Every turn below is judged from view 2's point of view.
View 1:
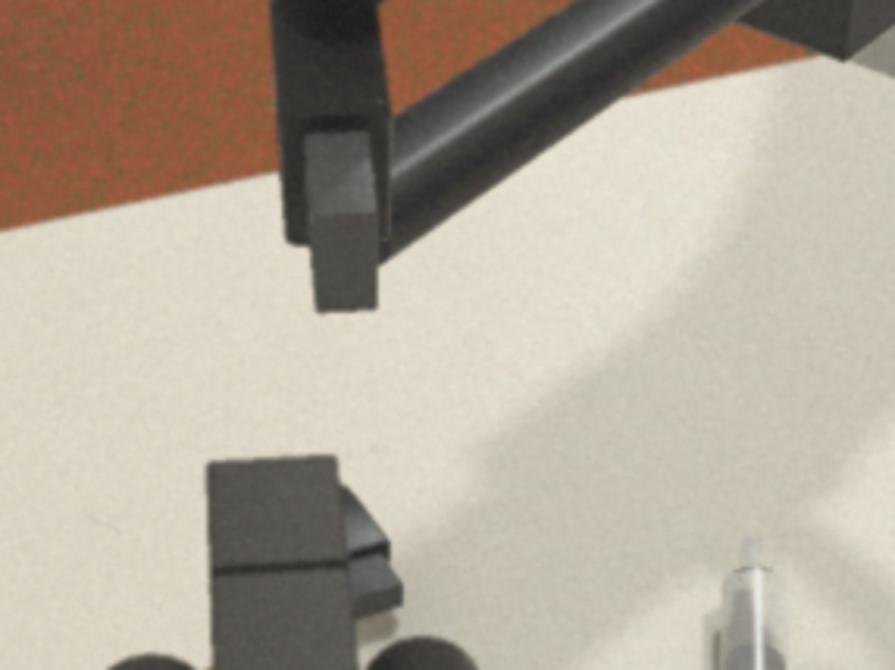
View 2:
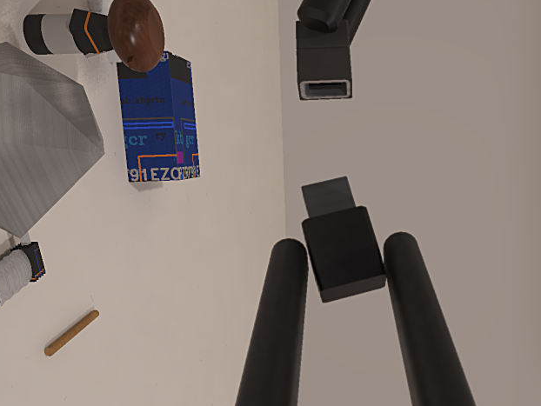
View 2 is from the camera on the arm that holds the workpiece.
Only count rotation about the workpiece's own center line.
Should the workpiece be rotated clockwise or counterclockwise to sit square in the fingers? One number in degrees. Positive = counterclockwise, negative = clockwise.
0
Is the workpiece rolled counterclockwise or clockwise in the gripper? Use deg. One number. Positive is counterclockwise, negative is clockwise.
0
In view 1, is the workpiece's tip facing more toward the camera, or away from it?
Toward
